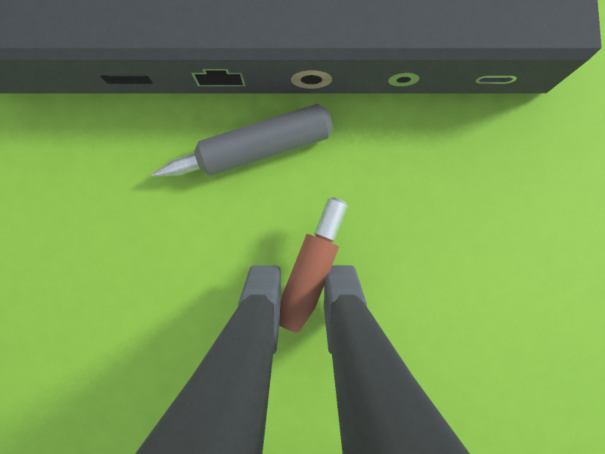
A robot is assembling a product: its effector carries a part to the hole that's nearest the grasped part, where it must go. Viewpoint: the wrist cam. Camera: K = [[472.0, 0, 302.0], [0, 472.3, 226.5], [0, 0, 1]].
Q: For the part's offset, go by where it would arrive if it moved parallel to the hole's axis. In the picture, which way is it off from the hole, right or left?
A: right
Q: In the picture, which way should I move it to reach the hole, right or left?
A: left
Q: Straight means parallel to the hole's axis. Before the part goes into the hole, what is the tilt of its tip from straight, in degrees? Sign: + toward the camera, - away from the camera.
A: +3°
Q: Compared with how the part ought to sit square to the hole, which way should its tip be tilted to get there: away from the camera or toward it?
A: Away from the camera
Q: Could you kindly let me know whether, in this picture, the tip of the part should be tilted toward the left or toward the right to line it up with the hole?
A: The tip should be tilted toward the left.
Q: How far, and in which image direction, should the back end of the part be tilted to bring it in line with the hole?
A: 22° to the right
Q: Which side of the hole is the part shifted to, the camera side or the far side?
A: The camera side, 1 mm.
